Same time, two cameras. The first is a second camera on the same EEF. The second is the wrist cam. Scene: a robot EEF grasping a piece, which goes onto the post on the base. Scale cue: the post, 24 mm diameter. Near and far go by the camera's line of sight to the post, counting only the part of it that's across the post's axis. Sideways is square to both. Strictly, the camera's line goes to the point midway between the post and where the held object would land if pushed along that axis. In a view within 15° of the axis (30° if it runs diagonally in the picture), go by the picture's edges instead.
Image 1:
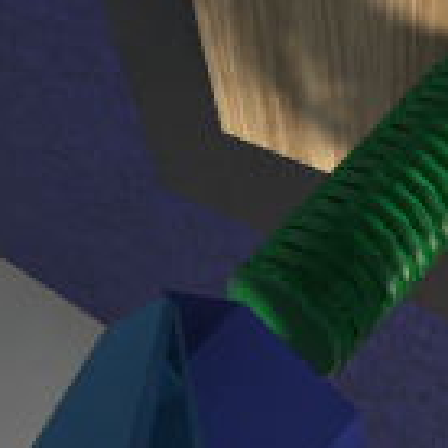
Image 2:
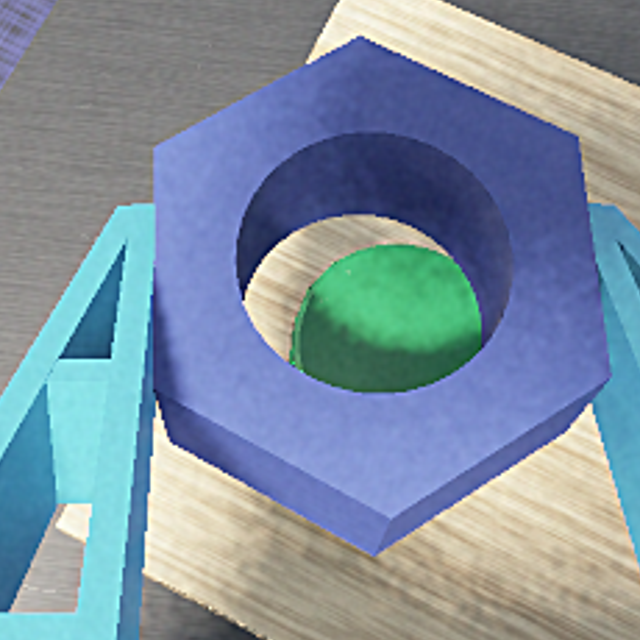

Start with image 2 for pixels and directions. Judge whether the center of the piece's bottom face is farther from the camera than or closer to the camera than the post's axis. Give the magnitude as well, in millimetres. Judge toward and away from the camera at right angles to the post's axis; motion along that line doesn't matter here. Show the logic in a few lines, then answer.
Image 2: leading end at (360,327), post at (401,345)
Image 1: leading end at (264,382), post at (279,327)
Let g be the gap along the axis, d the offset away from image 2's camera, and s the offset to the right in image 2
s ≈ -4.6 mm
In image 2 it looks 0.0 mm out along the axis: 0.27 g + 0.96 d + 0.05 s = 0.0
In image 1 it looks 8.3 mm out along the axis: 0.91 g + 0.24 d - 0.34 s = 8.3
Solving: g = 7.9 mm, d = -2.0 mm
Answer: 2.0 mm closer
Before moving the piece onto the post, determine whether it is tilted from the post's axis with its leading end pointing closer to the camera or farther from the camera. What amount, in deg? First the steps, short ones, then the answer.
If it were straight, the piece would be seen about 16° from end-on
It's seen about 18° from end-on
Its tail end leans 18 - 16 = 2° farther from the camera, so its leading end points closer to the camera
Answer: 2 degrees closer
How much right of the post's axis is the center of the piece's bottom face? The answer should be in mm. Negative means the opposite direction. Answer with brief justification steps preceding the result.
Leading end at (360,327), post at (401,345)
Gap along the axis ≈ 7.9 mm
Pushed straight on, it lands at (355,346)
Its miss has a component of 43.7 px left
Scale that way ≈ 9.57 px/mm
Offset = 43.7 / 9.57 = 4.6 mm
Answer: -4.6
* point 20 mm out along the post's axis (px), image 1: (199,414)
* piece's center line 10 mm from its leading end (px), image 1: (224,426)
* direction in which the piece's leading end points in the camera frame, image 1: [0.68, -0.68, 0.27]
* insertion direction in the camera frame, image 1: [0.67, -0.67, 0.31]
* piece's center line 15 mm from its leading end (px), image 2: (370,277)
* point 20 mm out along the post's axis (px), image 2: (424,291)
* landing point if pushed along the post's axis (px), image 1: (294,349)
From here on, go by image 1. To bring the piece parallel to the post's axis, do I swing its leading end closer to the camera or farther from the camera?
farther
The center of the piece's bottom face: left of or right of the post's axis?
right
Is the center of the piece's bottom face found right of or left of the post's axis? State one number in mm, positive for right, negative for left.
+4.2
